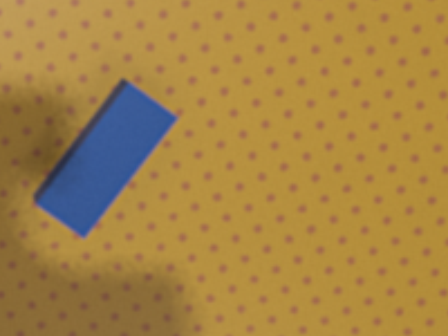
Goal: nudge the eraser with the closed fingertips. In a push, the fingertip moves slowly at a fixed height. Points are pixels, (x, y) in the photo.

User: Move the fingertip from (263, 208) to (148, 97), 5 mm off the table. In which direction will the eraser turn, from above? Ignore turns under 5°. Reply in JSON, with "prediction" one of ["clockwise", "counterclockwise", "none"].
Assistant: {"prediction": "counterclockwise"}
